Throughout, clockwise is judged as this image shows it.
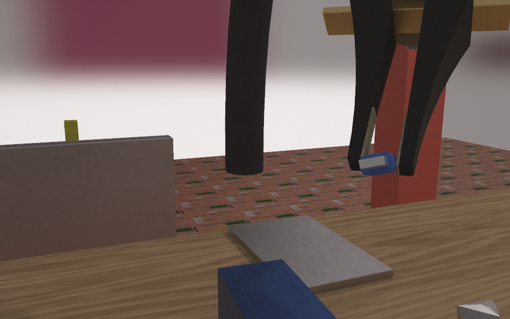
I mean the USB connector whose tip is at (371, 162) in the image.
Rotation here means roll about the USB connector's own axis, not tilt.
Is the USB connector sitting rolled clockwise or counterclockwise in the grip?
Counterclockwise
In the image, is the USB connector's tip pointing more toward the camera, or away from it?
Toward
